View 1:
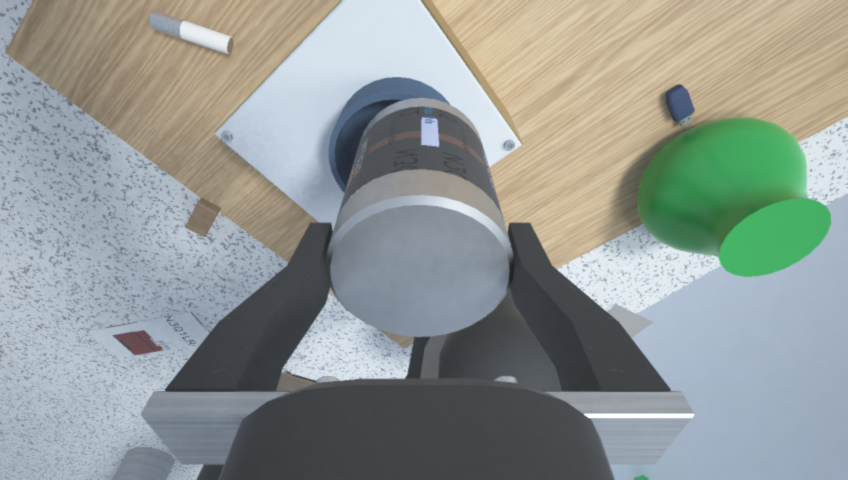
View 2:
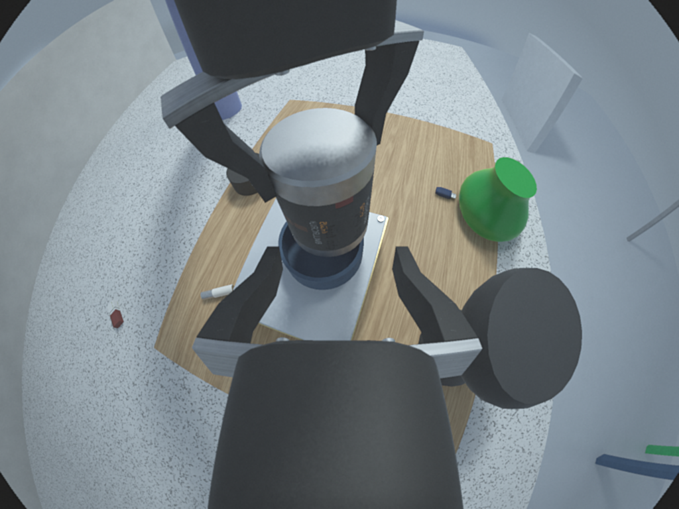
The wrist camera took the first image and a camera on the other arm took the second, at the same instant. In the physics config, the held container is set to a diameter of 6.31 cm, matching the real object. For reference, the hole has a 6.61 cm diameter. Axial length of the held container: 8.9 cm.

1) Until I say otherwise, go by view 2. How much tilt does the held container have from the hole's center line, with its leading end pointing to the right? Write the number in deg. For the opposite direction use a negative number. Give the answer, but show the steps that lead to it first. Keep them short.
Leading end at (329, 222)
50 mm back along its center line: (323, 183)
If it were straight, that would be at (323, 183)
The difference has a component of 0.1 px to the right
At about 1.55 px/mm, that's 0.1 / 1.55 = 0.1 mm
Its back end leans asin(0.1 / 50) = 0° that way
Answer: 0
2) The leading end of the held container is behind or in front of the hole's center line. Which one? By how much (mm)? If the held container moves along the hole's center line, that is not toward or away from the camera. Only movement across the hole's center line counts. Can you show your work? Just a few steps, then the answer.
View 2: leading end at (329, 222), hole at (320, 239)
View 1: leading end at (421, 159), hole at (396, 161)
Let g be the gap along the axis, d the offset away from view 2's camera, and s the offset to the right in view 2
s ≈ 10.1 mm
In view 2 it looks 12.1 mm out along the axis: 0.45 g + 0.89 d - 0.05 s = 12.1
In view 1 it looks -2.8 mm out along the axis: 0.45 g - 0.87 d + 0.2 s = -2.8
Solving: g = 8.4 mm, d = 9.9 mm
Answer: Behind, 9.9 mm
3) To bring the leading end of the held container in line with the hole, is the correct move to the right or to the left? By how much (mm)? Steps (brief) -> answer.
Leading end at (329, 222), hole at (320, 239)
Gap along the axis ≈ 8.4 mm
Pushed straight in, it lands at (330, 226)
Its miss has a component of 12.0 px to the right
Scale that way ≈ 1.19 px/mm
Offset = 12.0 / 1.19 = 10.1 mm
Answer: Left, 10.1 mm
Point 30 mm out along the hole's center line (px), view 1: (393, 190)
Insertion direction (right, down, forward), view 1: [0.00, -0.61, 0.79]
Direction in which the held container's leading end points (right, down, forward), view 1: [0.00, -0.61, 0.79]
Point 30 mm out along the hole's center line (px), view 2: (315, 221)
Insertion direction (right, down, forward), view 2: [0.04, 0.37, 0.93]
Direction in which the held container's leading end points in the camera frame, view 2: [0.04, 0.37, 0.93]
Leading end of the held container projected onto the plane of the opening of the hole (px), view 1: (421, 151)
